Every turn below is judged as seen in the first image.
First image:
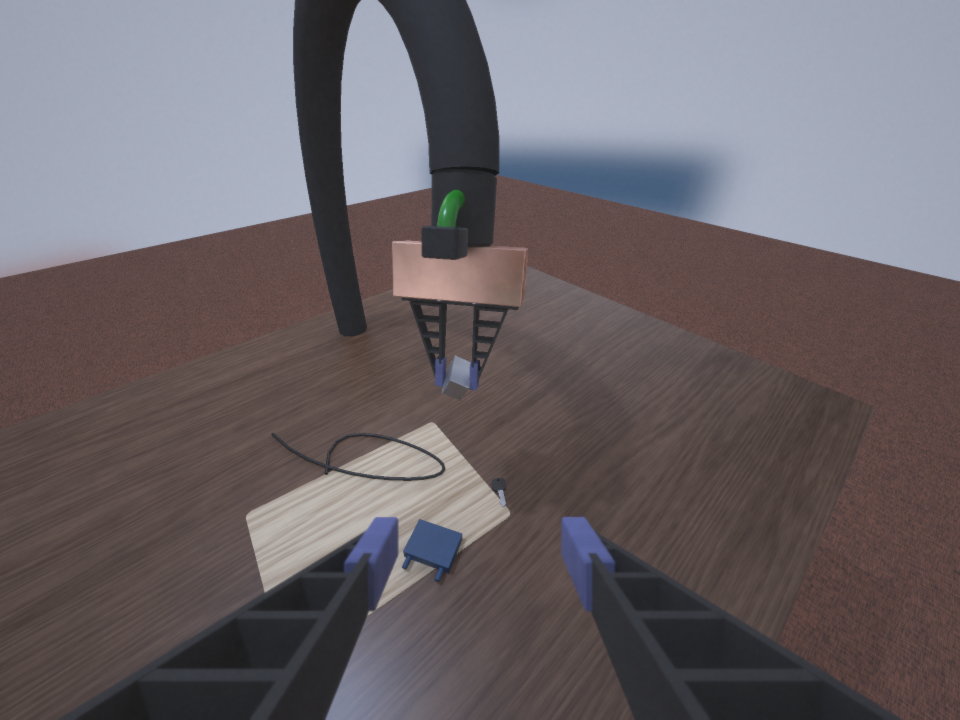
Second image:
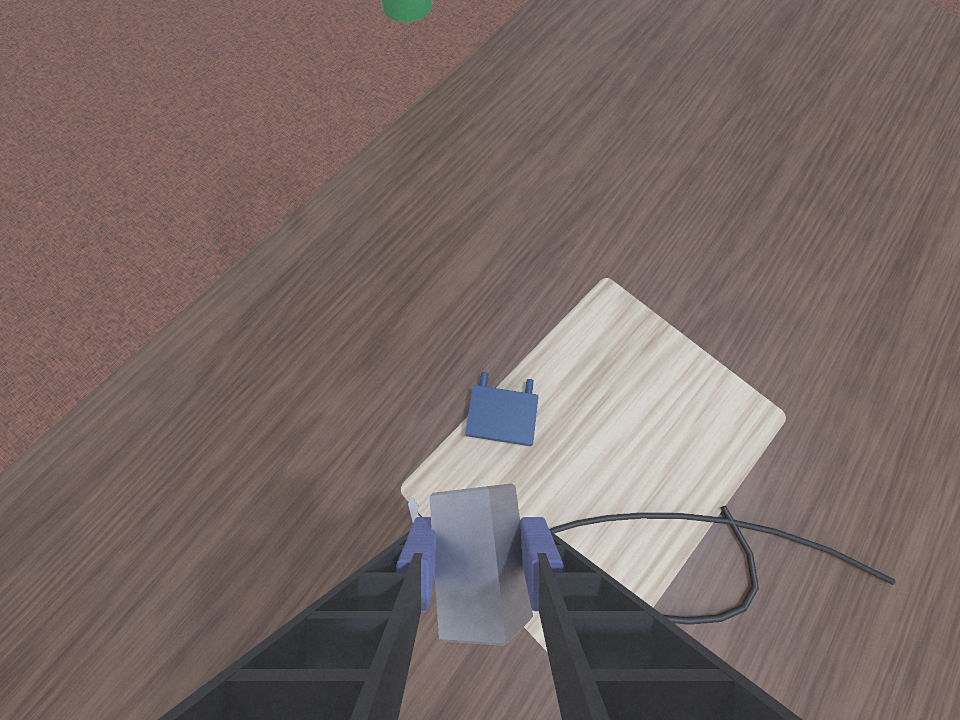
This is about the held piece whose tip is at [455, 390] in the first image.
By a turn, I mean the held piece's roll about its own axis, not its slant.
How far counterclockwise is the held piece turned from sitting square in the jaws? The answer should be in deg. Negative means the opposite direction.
-27.4
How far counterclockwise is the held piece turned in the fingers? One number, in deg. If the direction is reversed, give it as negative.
-27.4
